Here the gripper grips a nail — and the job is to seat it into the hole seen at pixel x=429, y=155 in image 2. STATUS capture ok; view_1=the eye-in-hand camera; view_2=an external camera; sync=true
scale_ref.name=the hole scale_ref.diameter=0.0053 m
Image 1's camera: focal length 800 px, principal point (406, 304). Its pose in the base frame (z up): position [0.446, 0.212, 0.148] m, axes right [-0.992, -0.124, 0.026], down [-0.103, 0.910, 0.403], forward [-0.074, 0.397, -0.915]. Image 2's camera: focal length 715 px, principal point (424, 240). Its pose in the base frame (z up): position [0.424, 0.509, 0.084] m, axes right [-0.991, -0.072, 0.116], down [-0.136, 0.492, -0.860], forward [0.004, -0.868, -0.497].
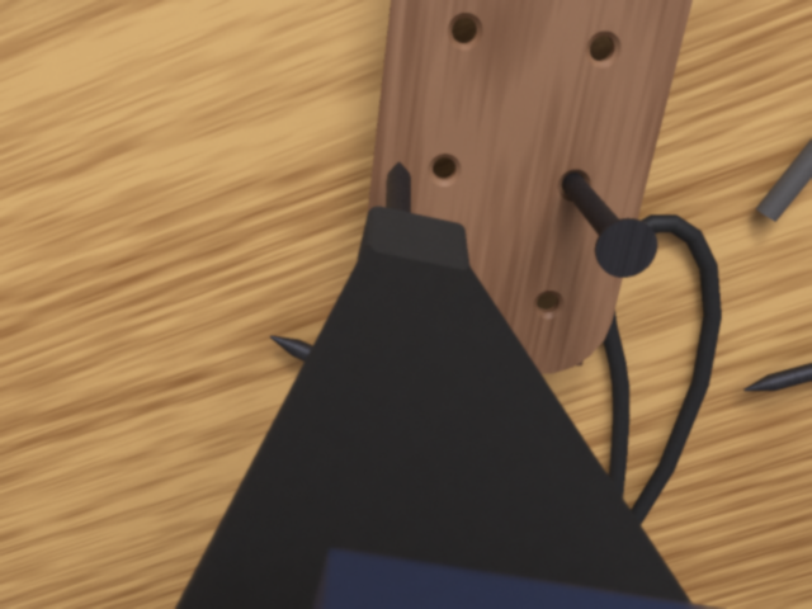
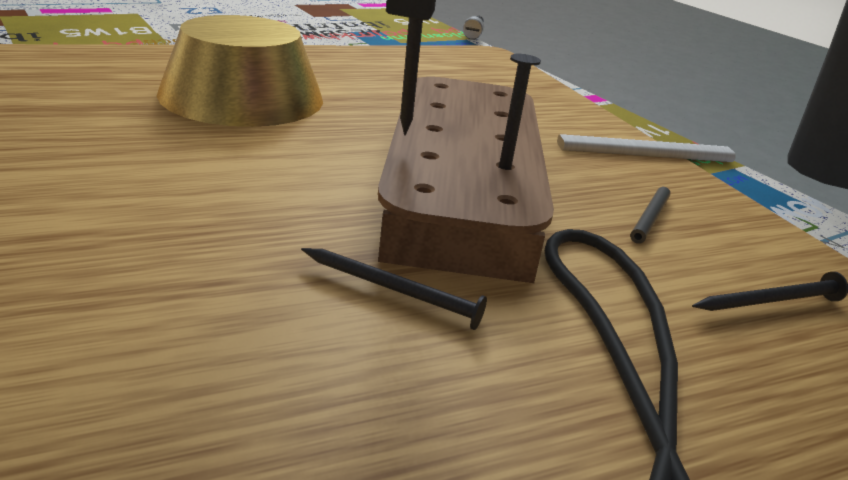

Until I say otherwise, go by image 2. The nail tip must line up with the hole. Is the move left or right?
right
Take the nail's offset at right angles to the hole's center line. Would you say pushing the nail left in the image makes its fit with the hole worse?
Yes
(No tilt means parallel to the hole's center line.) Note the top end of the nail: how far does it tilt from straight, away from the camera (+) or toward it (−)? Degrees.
-10.0°
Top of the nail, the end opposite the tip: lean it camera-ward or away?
Away
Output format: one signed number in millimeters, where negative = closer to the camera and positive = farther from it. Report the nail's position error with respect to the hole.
2
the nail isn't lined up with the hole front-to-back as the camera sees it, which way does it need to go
forward, toward the camera
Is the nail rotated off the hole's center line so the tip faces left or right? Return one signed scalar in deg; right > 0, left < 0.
0.6
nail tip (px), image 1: (399, 163)
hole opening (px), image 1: (444, 170)
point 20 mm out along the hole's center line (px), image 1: (451, 195)
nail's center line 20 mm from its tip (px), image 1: (398, 205)
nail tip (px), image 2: (404, 135)
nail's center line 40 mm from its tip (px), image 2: (414, 36)
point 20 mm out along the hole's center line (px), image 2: (436, 106)
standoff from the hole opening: 6 mm
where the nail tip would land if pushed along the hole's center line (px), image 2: (403, 149)
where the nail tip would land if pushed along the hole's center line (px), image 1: (398, 156)
